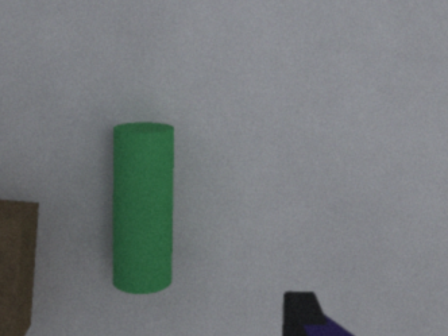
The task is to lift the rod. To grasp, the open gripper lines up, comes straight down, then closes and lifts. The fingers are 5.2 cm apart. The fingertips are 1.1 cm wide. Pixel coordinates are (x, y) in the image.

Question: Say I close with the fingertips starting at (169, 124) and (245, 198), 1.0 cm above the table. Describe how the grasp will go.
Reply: A finger hits the rod on the way in.
